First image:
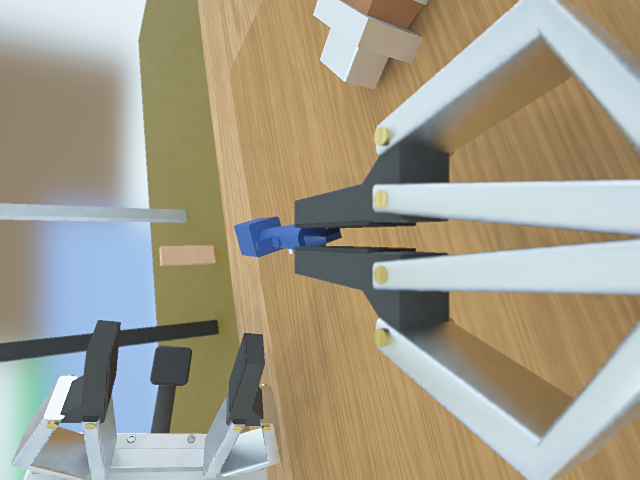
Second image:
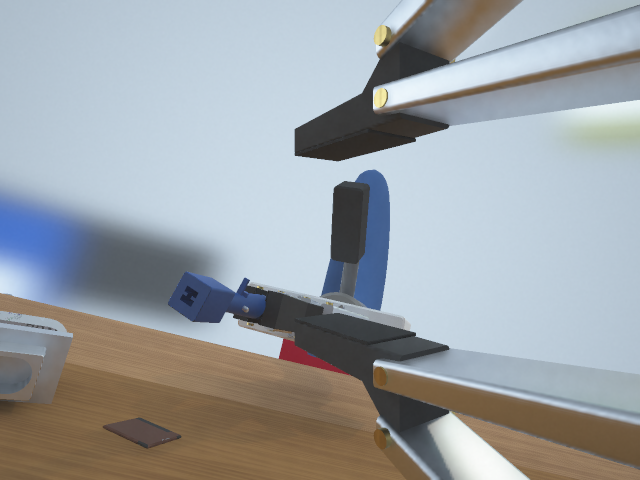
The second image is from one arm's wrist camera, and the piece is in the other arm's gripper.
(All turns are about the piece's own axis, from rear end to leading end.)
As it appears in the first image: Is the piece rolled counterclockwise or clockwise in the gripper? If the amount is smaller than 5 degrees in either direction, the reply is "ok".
counterclockwise

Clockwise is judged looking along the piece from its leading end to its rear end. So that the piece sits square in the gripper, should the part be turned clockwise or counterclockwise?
counterclockwise

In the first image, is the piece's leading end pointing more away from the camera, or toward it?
away

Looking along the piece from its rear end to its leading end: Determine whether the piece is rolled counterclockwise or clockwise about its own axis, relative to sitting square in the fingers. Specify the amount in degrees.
counterclockwise, 16.0 degrees

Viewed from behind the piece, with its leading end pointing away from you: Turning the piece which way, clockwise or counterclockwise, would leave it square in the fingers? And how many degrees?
clockwise, 16.0 degrees
